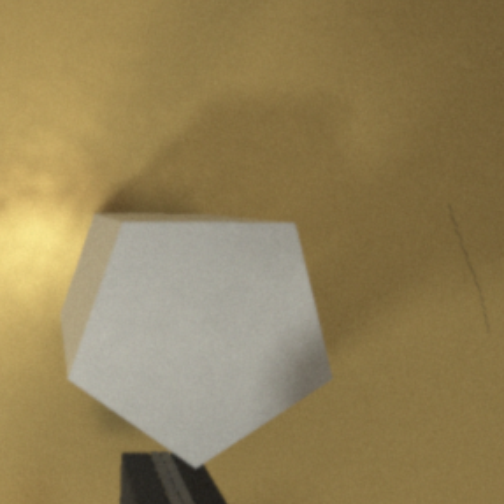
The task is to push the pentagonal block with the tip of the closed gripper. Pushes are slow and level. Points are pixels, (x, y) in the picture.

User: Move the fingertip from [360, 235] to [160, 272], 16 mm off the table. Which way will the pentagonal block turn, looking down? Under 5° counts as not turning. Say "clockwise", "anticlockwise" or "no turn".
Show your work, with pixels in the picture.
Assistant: In the picture, it goes mostly left.
The center of mass is at [168, 306]. Projected to the push's height, it's at [163, 302].
The push's line passes above the center of mass.
Pushing left, above the center of mass, turns it counterclockwise.
Answer: anticlockwise
